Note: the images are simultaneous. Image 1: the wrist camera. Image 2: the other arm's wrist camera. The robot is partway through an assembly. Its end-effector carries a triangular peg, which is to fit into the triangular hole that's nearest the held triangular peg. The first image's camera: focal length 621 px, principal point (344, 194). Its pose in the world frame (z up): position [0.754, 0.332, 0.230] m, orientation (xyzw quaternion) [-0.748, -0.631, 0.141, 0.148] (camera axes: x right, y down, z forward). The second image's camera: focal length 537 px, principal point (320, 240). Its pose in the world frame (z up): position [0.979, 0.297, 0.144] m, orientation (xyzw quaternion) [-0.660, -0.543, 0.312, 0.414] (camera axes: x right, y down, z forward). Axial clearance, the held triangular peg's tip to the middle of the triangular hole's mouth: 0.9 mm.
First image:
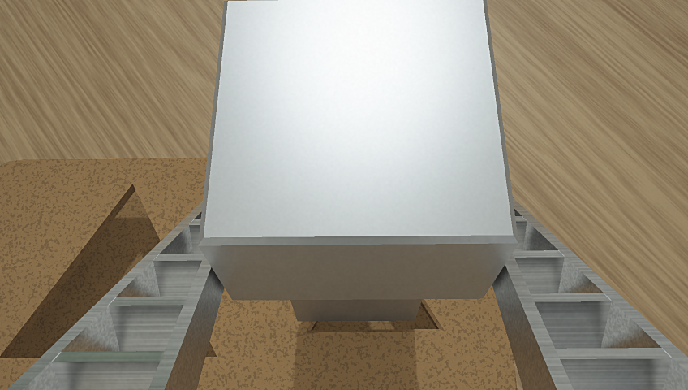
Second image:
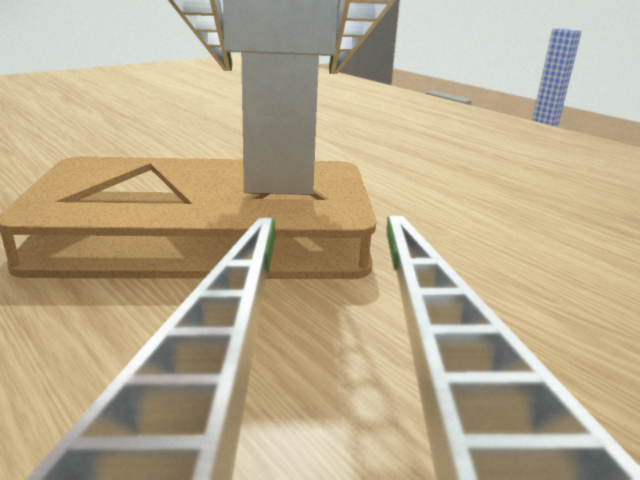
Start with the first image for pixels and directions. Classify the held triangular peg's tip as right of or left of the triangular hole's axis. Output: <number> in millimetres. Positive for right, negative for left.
-6
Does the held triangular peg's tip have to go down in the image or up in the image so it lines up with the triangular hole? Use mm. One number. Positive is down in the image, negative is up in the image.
1
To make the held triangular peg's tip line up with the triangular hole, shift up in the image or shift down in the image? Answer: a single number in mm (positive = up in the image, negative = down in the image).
-1
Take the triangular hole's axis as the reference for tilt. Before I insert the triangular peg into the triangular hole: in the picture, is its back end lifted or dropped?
Lifted
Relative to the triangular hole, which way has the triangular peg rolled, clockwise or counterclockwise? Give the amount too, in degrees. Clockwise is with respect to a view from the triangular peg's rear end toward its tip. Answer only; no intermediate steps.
0°
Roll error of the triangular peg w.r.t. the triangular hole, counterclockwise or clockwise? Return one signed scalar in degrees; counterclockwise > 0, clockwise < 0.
0
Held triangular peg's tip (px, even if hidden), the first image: (355, 288)
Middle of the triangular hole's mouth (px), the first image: (374, 292)
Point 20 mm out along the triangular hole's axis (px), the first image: (375, 275)
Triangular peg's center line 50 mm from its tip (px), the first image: (355, 231)
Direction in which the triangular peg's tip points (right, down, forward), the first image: [0.02, 0.43, 0.90]
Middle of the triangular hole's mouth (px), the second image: (289, 190)
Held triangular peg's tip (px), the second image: (278, 188)
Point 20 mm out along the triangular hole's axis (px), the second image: (290, 156)
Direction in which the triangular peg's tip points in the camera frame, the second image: [-0.04, 0.90, 0.43]
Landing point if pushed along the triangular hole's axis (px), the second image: (278, 189)
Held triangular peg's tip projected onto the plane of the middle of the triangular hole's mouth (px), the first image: (355, 289)
